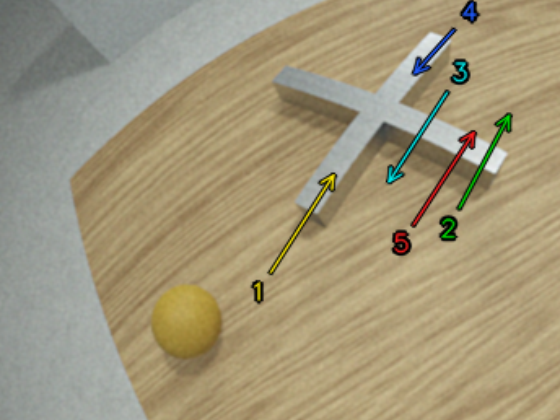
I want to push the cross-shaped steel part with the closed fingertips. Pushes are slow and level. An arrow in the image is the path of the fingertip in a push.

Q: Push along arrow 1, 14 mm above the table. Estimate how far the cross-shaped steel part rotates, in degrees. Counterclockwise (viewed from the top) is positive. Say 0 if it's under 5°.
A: 0
